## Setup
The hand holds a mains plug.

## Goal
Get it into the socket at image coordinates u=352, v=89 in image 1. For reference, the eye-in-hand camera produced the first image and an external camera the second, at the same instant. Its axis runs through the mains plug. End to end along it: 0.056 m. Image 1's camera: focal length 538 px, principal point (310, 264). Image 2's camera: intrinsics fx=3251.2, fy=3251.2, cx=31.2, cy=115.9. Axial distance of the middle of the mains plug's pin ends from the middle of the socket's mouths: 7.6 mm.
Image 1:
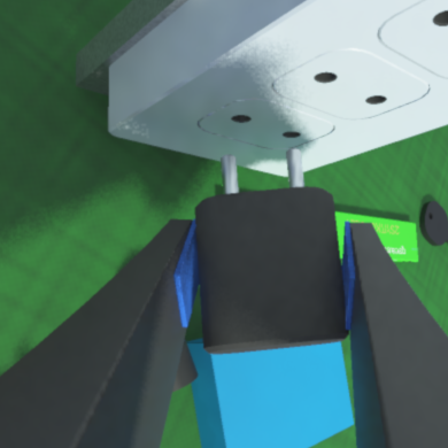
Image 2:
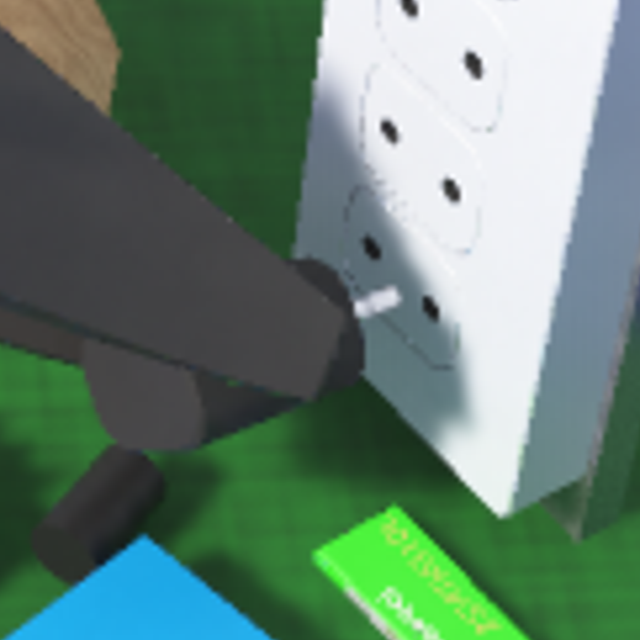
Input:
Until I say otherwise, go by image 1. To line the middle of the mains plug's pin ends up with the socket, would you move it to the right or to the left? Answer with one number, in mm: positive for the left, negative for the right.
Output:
-25.0
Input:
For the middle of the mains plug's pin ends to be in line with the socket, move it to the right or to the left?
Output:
Right
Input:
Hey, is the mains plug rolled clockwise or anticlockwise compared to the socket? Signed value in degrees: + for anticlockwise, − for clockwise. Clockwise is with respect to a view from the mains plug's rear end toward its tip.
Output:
44
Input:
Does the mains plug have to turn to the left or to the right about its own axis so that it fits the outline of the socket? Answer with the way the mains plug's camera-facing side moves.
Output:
Right
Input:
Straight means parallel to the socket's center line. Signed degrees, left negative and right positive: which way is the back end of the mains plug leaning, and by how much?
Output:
+4°
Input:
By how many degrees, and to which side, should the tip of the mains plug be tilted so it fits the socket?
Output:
4° to the right
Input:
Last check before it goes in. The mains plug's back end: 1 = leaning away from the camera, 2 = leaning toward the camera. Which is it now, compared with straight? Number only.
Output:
2
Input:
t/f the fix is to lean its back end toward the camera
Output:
false
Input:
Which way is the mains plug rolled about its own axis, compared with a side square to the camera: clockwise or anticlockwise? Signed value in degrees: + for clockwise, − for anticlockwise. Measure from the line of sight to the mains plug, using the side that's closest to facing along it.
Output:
-3
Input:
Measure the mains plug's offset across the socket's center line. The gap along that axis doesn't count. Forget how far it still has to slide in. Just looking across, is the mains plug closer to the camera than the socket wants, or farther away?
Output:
farther away
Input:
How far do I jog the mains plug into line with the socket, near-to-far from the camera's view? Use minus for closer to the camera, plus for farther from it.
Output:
-24.2 mm
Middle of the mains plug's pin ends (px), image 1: (260, 153)
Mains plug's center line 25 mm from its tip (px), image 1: (268, 236)
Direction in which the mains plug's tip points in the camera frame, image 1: [-0.10, -0.98, 0.19]
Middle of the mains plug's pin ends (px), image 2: (366, 298)
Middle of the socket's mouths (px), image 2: (420, 161)
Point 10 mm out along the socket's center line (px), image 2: (378, 180)
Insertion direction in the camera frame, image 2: [0.83, -0.36, 0.42]
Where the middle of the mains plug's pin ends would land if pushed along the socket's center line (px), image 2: (397, 283)
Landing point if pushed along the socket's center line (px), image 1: (260, 128)
